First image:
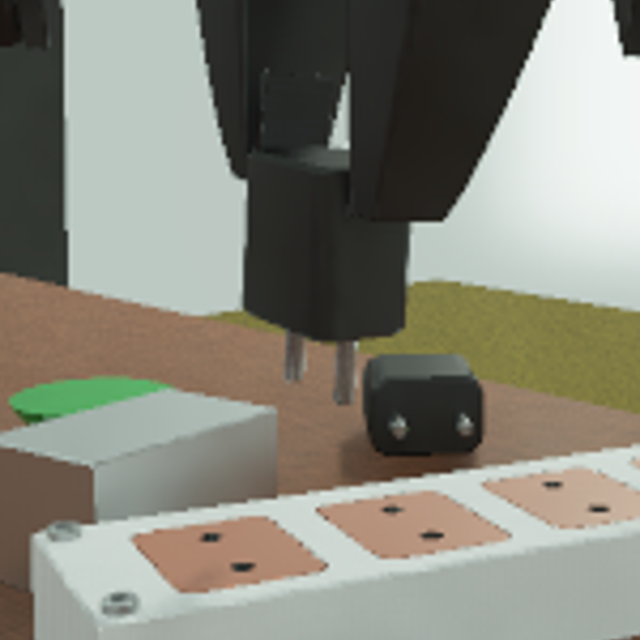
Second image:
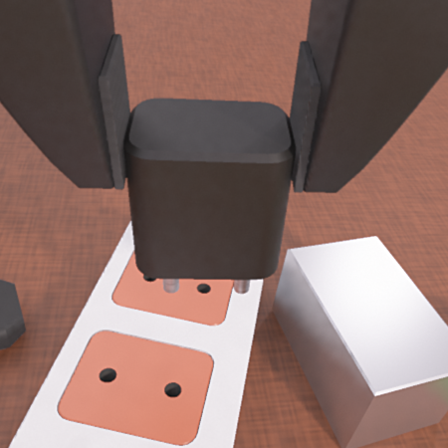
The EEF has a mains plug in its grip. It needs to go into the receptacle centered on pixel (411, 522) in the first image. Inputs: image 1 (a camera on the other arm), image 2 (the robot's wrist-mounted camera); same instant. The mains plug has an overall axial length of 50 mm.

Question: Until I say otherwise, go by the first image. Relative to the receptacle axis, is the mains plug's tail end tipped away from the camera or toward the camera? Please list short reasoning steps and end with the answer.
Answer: If it were straight, the mains plug would be seen about 77° from end-on
It's seen about 74° from end-on
Its tail end leans 77 - 74 = 3° toward the camera, so its tip points away from the camera
Answer: Toward
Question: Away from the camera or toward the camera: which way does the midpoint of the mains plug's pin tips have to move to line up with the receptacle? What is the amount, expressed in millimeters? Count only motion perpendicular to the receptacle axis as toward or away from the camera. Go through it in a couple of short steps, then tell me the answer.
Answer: The first image: tip at (318,391), receptacle at (411,522)
The second image: tip at (206,288), receptacle at (140,382)
Let g be the gap along the axis, d the offset away from the first image's camera, and s the offset to the right in the first image
s ≈ -19.6 mm
In the first image it looks 27.0 mm out along the axis: 0.95 g + 0.31 d + 0.01 s = 27.0
In the second image it looks 17.2 mm across the axis (right is positive): 0.76 d - 0.65 s = 17.2
Solving: g = 26.7 mm, d = 5.9 mm
Answer: 5.9 mm toward
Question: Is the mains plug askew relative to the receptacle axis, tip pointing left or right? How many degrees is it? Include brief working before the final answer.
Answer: Tip at (318,391)
50 mm back along its center line: (330,158)
If it were straight, that would be at (316,157)
The difference has a component of 13.9 px right
At about 4.8 px/mm, that's 13.9 / 4.8 = 2.9 mm
Its tail end leans asin(2.9 / 50) = 3° that way, so its tip points left
Answer: 3 deg left
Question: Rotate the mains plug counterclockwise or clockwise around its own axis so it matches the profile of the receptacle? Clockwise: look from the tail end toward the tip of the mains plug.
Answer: Clockwise
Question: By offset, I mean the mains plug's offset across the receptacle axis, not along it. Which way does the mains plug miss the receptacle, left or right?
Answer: left
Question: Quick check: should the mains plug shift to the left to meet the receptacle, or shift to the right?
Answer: It should shift to the right.
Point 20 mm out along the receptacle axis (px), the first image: (411,429)
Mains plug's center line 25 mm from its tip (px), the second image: (208,218)
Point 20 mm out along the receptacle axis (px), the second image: (141,338)
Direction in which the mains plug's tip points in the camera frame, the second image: [-0.06, 0.75, 0.66]
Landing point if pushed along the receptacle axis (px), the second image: (198,348)
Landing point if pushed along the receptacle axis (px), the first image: (318,515)
